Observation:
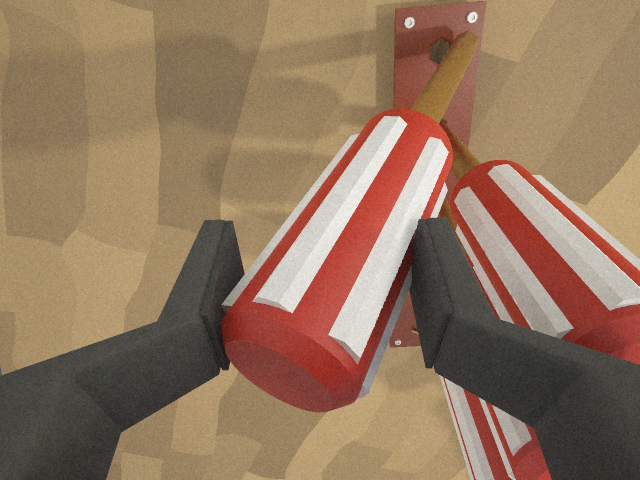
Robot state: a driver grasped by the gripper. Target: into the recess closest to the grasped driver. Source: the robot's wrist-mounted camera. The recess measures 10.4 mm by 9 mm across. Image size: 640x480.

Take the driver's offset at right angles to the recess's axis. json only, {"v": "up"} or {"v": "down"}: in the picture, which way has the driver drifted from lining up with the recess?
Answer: {"v": "up"}
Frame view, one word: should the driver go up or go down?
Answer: down
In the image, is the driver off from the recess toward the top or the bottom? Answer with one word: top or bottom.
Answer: top
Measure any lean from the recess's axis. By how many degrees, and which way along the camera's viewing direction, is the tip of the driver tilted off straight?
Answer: 20° away from the camera
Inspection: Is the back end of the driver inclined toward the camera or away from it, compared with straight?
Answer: The back end is inclined 20° toward the camera.
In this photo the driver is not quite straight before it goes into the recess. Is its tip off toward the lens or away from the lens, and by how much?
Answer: Away from the lens, 20°
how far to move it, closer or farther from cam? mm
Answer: closer, 5.6 mm
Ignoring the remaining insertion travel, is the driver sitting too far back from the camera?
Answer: Yes.
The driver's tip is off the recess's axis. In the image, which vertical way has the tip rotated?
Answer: Up
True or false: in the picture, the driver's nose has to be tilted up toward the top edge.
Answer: False
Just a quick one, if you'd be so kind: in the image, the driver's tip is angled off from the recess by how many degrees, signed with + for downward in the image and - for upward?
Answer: -21°
